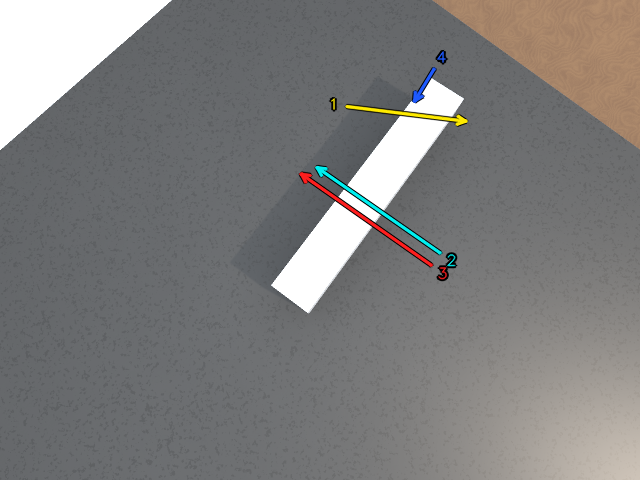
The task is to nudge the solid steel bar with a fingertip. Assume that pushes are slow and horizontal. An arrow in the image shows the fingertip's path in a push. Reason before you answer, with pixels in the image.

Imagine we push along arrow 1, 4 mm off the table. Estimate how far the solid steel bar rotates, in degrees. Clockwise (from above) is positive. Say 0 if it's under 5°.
Center of mass: (369, 194)
Path: (346, 106) to (465, 121)
Looking along the push, its line passes 64 mm left of the center of mass.
Pushing on the left turns it clockwise.
Answer: 25
